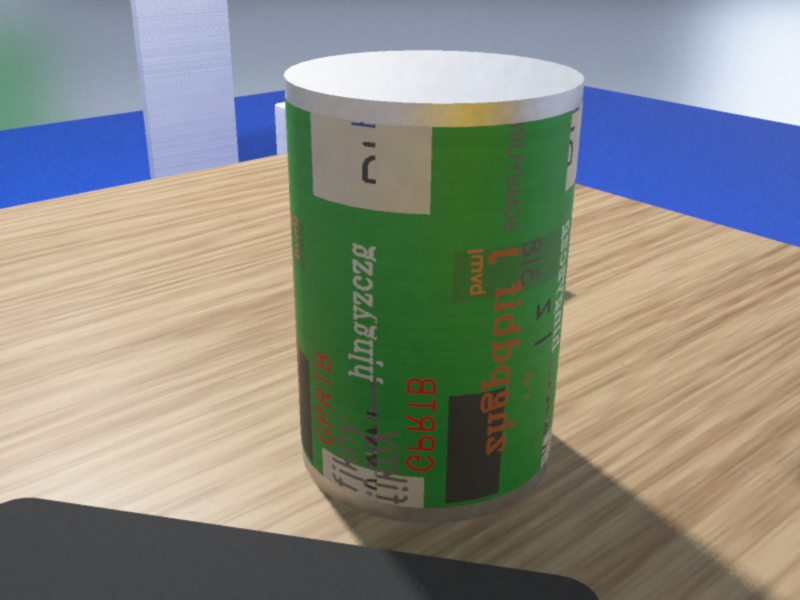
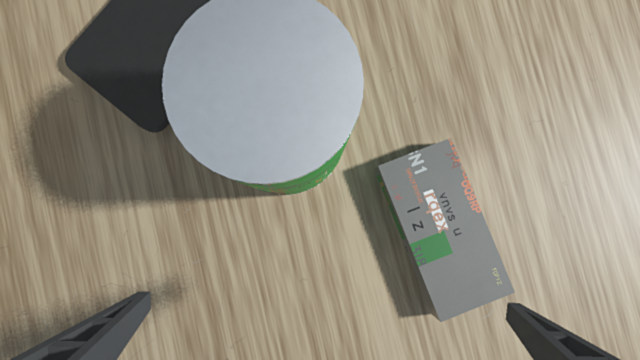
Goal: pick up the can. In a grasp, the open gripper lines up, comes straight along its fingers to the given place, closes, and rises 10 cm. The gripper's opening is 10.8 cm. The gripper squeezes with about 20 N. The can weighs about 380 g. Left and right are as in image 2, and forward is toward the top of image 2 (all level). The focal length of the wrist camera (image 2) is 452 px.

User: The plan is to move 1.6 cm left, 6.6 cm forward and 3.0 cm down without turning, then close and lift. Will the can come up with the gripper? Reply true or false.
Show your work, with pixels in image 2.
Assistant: Open fingertips: (141, 106) and (426, 116)
Their height above the table: 10.4 cm
Way in: clear.
The fingers overlap it by 0.7 cm from their tips.
Width at the pads: 7.1 cm
Once gripped, the pads press on it about 10° from head-on.
Weight: about 380 g
Center of mass: (276, 115)
The pads can hold that.
Answer: true

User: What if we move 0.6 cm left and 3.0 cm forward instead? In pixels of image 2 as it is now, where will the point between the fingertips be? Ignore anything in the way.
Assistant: (308, 206)

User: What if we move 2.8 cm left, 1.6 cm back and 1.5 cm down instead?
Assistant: (245, 345)
